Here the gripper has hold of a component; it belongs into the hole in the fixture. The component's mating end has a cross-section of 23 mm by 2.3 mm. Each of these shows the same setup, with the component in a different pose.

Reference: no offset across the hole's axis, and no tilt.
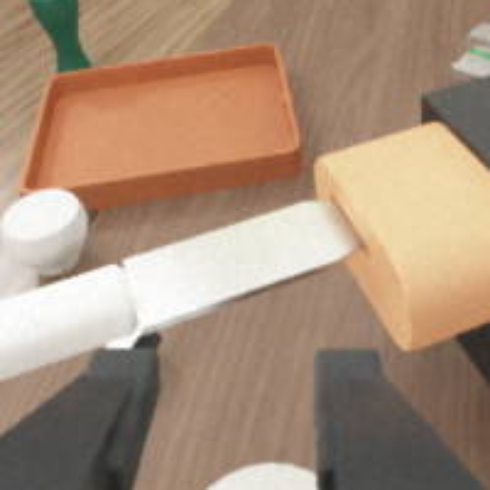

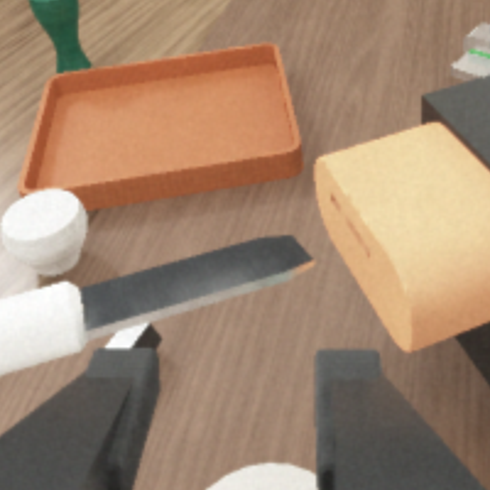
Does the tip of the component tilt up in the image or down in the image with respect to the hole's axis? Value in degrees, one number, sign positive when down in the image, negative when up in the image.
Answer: 3
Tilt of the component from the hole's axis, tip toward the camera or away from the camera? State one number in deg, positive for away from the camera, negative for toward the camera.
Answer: 2
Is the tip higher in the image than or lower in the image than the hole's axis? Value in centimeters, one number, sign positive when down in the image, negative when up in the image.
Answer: 0.24
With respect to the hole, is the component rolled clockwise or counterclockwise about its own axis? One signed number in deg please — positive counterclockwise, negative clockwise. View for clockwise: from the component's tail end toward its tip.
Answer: 18
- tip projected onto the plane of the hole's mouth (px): (346, 234)

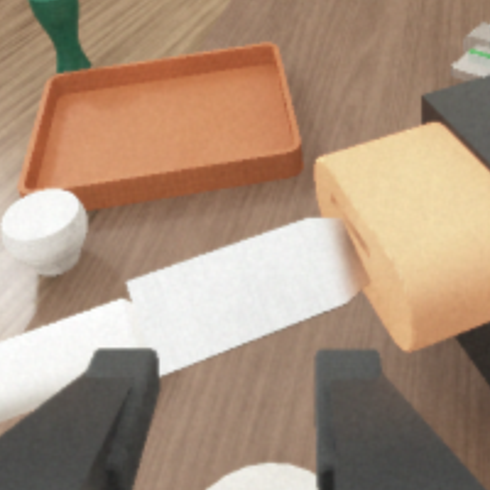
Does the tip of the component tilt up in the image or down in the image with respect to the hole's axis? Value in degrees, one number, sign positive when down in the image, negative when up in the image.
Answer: -1
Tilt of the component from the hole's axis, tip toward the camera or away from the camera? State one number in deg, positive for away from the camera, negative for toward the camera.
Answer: 2
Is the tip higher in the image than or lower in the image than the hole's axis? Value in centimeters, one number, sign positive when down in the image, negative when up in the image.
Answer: 0.67
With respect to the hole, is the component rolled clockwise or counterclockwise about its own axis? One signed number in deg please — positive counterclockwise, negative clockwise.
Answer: -29
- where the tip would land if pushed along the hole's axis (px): (357, 249)

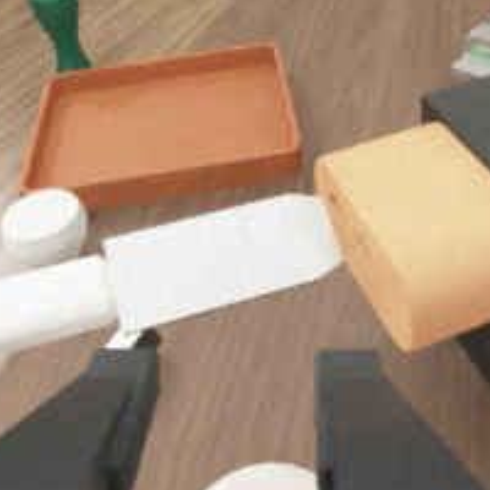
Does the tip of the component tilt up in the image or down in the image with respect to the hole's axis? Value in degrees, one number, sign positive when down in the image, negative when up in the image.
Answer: 4
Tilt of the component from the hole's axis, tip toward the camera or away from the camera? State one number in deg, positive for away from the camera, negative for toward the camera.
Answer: 1
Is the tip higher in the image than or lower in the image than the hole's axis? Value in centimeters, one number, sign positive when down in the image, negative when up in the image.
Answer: 0.00
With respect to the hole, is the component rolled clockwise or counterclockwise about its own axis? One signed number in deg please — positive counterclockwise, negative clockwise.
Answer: -28
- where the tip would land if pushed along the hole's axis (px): (346, 224)

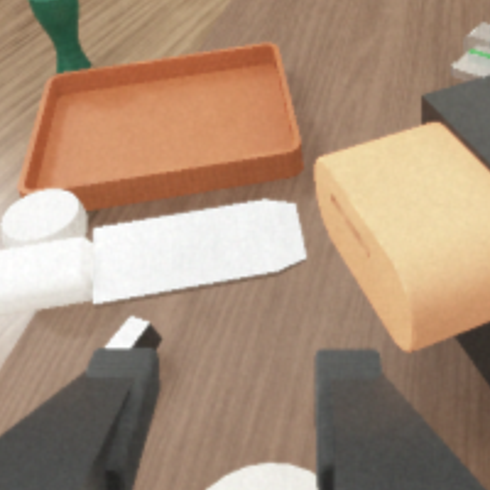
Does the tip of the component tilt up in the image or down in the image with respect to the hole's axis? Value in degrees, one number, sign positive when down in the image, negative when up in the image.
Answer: 9
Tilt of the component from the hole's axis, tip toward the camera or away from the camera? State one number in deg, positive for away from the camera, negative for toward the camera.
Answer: -8
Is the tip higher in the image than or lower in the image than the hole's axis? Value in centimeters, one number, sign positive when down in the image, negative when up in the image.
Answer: -0.20
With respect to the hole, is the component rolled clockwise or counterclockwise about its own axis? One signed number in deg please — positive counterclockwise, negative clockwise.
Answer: -13
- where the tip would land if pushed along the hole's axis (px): (331, 221)

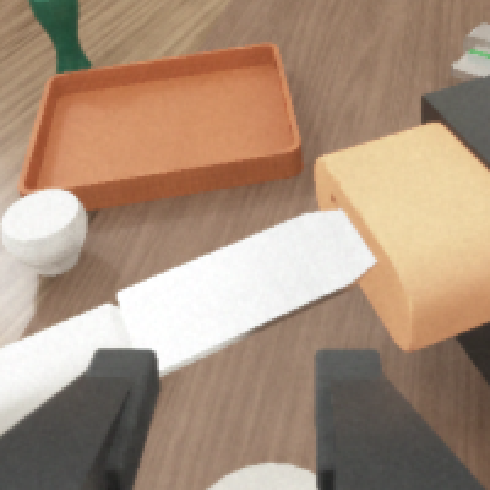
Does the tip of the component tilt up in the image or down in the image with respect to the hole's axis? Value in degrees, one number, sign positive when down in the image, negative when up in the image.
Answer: -5
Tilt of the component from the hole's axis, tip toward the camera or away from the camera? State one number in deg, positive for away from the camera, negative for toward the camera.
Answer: -1
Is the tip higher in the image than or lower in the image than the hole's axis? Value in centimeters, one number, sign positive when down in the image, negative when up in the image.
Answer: 0.37
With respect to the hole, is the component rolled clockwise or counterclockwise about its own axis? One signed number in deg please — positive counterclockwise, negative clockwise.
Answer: -6
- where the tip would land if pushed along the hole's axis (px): (369, 232)

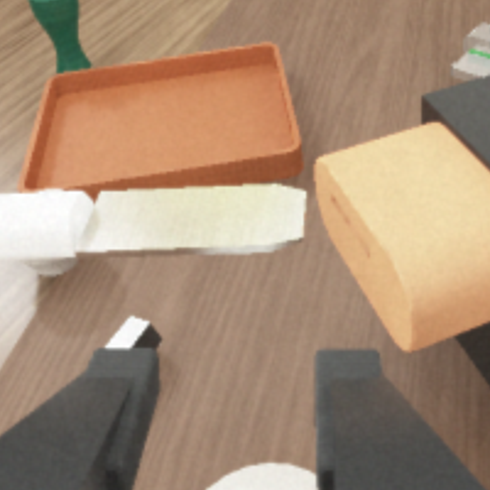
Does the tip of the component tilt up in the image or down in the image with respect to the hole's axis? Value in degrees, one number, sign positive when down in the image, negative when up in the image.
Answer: 16
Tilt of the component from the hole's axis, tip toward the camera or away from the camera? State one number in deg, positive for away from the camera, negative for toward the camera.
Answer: -18
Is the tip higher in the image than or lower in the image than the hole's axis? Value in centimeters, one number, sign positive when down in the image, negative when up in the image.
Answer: -0.53
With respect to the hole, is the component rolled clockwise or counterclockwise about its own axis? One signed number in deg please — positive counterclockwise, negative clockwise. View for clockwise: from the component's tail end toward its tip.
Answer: 2
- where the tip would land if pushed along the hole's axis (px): (343, 202)

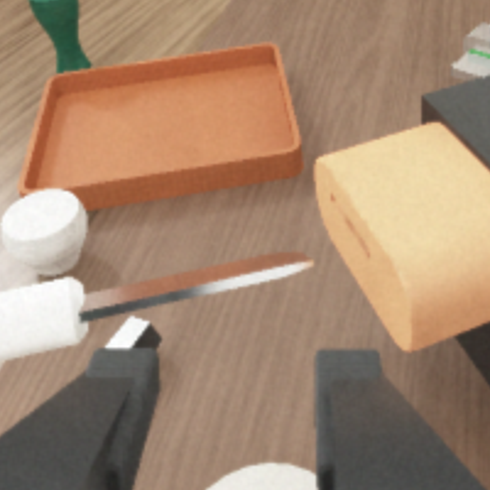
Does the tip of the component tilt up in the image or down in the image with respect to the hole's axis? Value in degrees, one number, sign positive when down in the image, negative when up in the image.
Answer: 6
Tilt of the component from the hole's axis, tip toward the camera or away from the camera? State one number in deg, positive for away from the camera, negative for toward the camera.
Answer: -2
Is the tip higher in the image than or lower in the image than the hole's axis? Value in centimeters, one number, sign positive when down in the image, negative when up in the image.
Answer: 0.46
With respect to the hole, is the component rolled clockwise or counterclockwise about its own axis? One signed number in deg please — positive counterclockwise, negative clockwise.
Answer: 34
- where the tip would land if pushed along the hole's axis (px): (350, 242)
